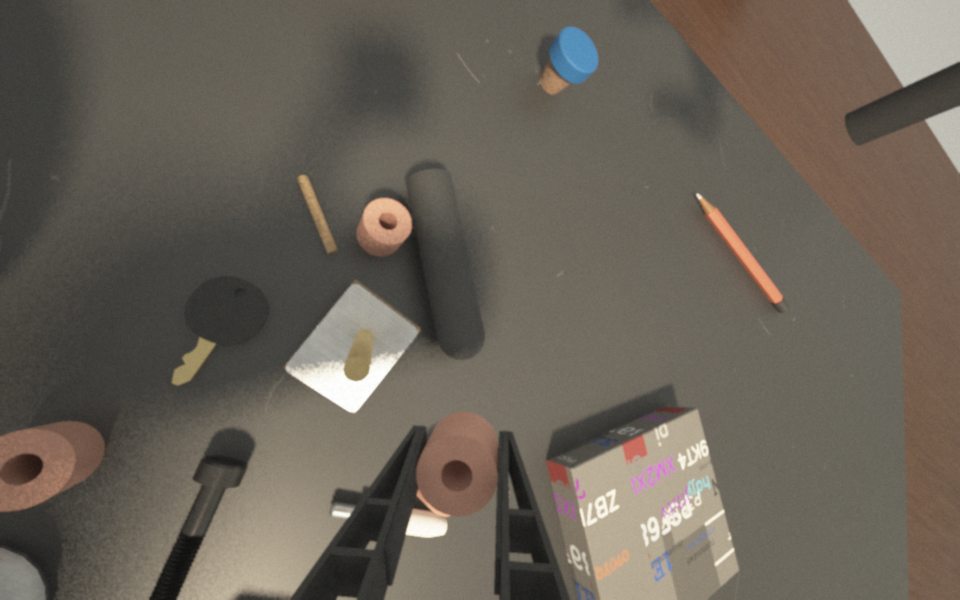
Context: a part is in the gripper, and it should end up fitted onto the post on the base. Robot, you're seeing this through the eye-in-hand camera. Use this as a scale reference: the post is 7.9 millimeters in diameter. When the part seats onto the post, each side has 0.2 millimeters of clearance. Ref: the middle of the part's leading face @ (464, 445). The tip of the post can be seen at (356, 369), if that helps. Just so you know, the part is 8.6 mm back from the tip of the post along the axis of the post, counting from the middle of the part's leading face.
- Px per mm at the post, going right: 3.4
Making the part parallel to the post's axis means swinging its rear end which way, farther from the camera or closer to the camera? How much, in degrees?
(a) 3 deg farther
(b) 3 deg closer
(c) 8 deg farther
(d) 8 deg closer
c
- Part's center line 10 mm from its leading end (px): (460, 459)
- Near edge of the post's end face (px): (354, 357)
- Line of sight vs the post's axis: 17 deg
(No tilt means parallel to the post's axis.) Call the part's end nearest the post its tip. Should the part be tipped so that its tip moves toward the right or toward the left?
Its tip should move toward the left.
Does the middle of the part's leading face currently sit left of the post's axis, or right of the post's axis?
Right
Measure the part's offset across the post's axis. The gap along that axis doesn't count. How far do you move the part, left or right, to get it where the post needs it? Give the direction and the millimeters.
28 mm left
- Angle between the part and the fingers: 19 deg
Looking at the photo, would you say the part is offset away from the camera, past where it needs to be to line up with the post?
Yes
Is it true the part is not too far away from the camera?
No
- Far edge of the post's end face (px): (359, 381)
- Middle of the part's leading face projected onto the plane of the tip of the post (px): (458, 432)
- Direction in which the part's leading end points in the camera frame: [0.06, -0.02, 1.00]
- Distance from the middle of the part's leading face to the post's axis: 40 mm
